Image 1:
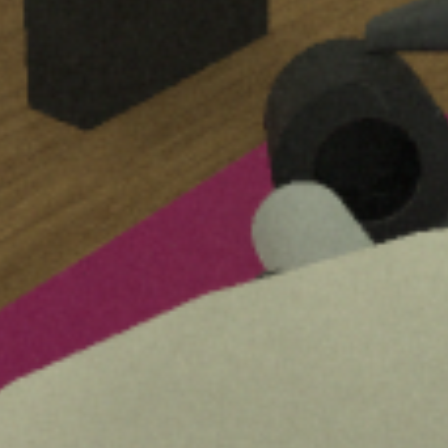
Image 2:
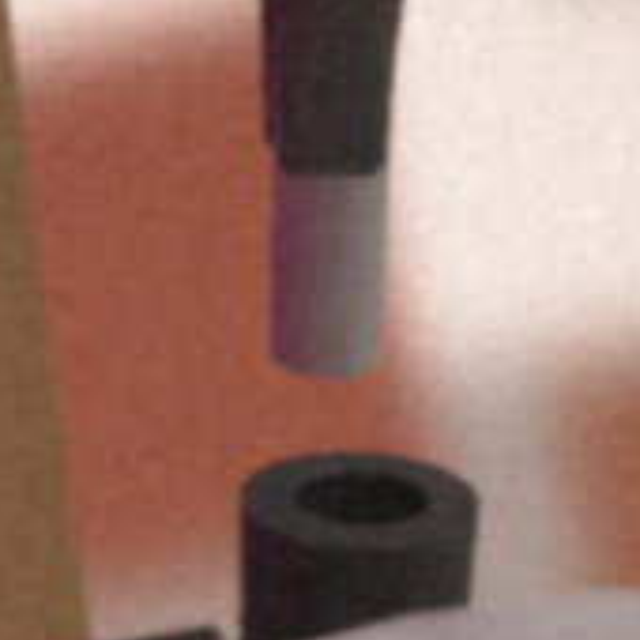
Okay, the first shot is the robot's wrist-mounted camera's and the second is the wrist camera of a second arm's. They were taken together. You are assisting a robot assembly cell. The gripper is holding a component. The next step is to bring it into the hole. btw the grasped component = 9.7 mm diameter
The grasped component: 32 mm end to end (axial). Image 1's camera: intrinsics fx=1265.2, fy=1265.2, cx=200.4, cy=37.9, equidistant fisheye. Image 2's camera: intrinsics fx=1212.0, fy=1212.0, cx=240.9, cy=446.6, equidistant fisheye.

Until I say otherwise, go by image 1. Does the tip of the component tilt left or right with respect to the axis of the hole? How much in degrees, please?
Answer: left, 8 degrees

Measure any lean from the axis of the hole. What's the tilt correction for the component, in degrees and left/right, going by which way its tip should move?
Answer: 8° right

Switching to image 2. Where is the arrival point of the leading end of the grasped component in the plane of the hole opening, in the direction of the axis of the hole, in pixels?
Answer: (321, 460)

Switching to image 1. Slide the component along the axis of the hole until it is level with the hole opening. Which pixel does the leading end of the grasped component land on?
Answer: (293, 196)

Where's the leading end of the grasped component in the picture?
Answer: (300, 228)

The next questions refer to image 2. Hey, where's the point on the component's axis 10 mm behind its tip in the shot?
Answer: (329, 246)

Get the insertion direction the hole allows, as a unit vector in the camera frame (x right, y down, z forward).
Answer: [-0.01, 0.93, 0.37]

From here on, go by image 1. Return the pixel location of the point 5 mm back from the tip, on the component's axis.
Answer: (311, 246)

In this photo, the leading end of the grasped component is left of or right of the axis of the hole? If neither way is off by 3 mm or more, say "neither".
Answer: left

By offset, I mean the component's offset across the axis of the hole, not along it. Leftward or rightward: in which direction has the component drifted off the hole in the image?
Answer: Leftward

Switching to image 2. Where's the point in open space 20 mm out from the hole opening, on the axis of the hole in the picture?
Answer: (369, 264)

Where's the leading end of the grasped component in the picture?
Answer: (325, 353)

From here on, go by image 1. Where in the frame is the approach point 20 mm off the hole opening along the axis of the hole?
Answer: (393, 237)

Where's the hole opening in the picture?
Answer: (368, 172)

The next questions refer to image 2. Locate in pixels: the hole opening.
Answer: (359, 495)

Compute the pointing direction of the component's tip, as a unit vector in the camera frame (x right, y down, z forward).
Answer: [0.00, 0.87, 0.50]
